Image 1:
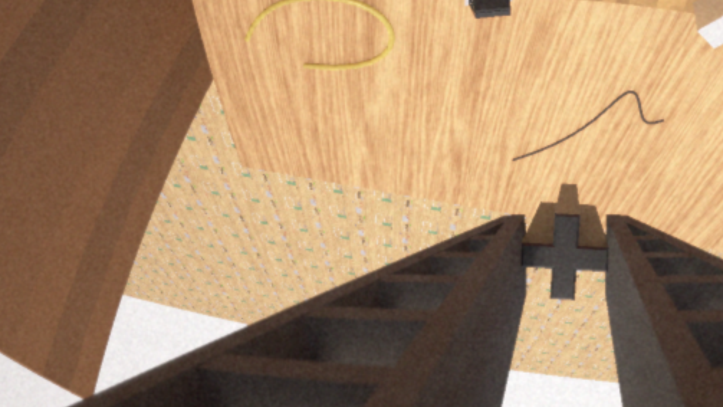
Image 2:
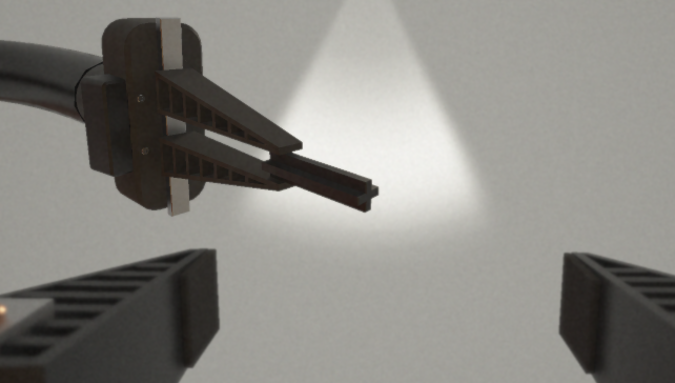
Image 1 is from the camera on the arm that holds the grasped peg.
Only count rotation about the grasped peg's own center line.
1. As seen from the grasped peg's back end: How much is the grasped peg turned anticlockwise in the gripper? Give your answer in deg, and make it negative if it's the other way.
-3.6
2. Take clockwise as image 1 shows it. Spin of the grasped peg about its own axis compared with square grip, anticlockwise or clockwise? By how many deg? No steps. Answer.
Clockwise, 3.6°
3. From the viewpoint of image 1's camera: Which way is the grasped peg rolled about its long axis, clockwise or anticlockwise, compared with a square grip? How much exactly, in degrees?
Clockwise, 3.6°
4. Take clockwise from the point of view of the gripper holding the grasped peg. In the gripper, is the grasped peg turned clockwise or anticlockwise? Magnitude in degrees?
Clockwise, 3.6°
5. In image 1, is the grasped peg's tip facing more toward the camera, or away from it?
Away
